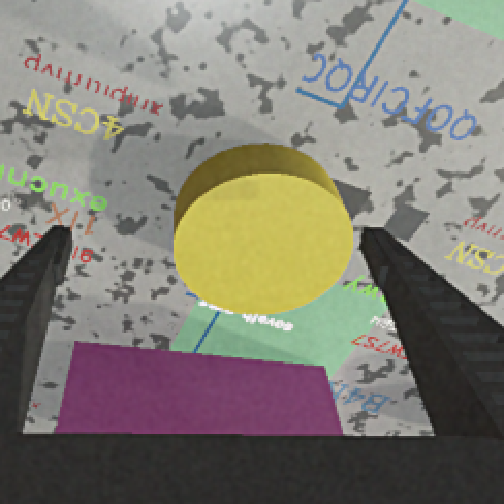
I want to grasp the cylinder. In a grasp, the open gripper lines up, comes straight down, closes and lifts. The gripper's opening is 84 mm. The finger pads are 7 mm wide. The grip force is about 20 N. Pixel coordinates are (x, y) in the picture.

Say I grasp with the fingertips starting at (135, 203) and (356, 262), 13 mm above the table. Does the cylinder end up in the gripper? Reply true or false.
true
